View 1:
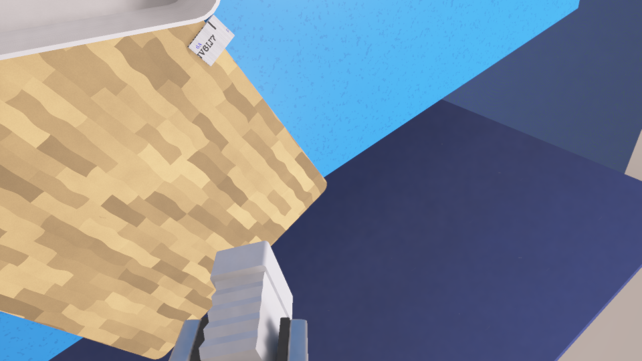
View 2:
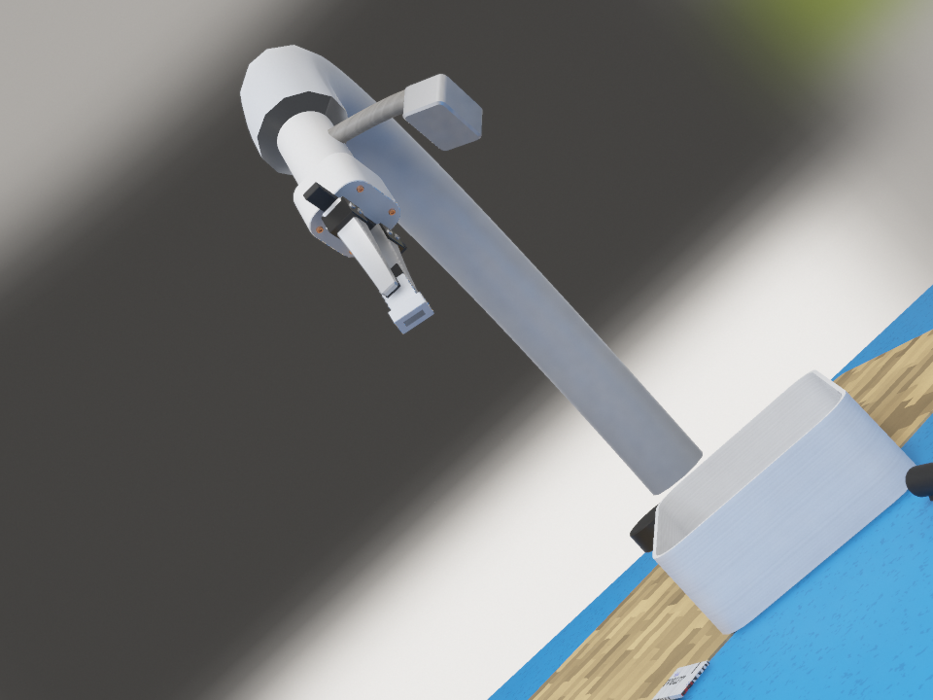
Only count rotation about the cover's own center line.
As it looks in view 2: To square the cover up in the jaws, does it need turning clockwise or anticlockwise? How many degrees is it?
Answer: 15.0° anticlockwise
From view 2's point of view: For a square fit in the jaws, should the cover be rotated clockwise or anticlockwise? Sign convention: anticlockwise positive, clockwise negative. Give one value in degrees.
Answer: 15.0
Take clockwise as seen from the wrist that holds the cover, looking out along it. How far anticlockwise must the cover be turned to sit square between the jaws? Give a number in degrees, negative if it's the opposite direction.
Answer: -15.0
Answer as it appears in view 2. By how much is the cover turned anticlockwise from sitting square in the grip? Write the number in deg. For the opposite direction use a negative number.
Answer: -15.0
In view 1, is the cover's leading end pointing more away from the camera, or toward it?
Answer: away
